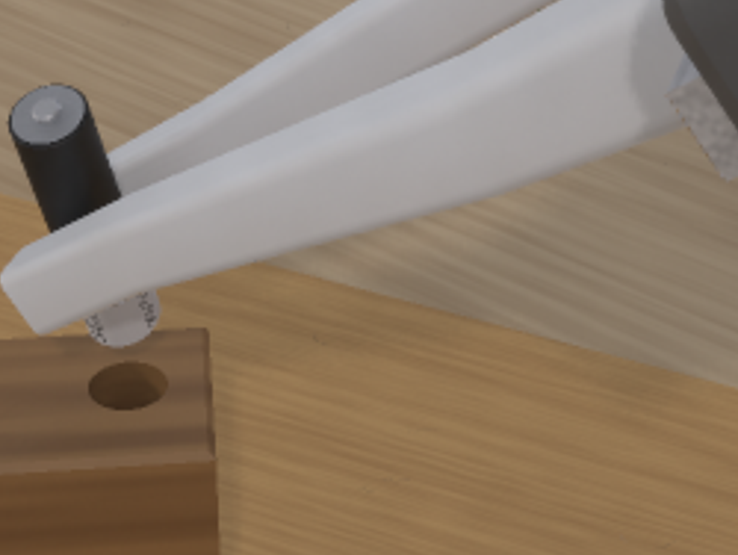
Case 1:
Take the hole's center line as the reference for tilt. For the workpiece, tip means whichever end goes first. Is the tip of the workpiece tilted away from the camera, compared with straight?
Yes

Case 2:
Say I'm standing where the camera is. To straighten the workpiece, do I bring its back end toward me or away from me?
Away

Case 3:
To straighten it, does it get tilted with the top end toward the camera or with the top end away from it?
Top away

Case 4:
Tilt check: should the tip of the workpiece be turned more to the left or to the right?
left
